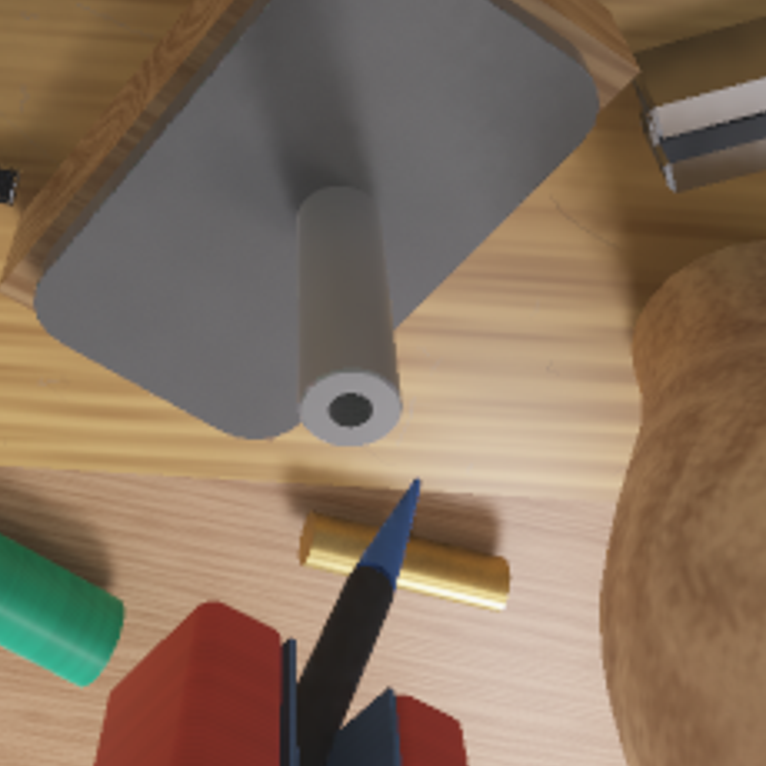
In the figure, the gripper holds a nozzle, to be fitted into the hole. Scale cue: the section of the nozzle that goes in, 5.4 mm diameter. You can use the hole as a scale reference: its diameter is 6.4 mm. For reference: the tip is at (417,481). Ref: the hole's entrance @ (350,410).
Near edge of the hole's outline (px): (348,393)
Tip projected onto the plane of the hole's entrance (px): (407,395)
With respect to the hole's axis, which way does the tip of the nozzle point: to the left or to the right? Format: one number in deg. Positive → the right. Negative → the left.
18
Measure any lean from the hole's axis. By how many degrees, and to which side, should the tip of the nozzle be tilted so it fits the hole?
18° to the left
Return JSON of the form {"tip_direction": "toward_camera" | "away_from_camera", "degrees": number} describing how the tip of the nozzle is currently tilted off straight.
{"tip_direction": "away_from_camera", "degrees": 18}
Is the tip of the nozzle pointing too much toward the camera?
No
